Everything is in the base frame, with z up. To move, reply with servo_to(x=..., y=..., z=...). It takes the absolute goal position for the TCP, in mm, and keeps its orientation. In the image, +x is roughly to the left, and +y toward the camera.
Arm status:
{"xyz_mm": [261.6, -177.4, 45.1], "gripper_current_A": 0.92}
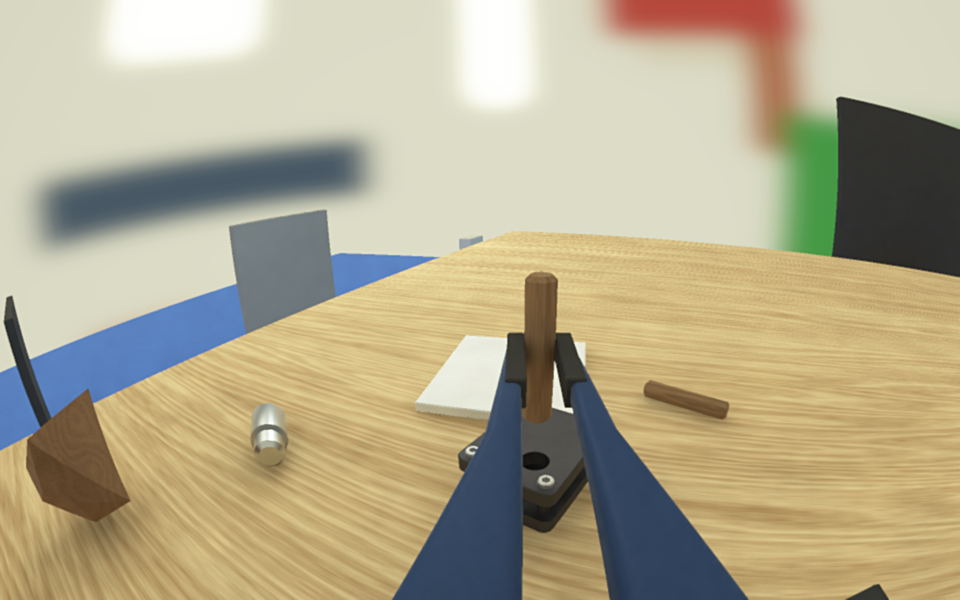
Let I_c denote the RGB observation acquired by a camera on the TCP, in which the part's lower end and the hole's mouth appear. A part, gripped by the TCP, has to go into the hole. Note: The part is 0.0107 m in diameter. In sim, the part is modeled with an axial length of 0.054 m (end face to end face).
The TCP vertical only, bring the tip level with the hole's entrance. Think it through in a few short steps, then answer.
Now at [261.6, -177.4, 45.1]
Move by [0.0, 0.0, -20.5]
x: 261.6 + 0.0 = 261.6
y: -177.4 + 0.0 = -177.4
z: 45.1 - 20.5 = 24.6
Final answer: servo_to(x=261.6, y=-177.4, z=24.6)
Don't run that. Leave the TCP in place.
servo_to(x=261.6, y=-177.4, z=45.1)
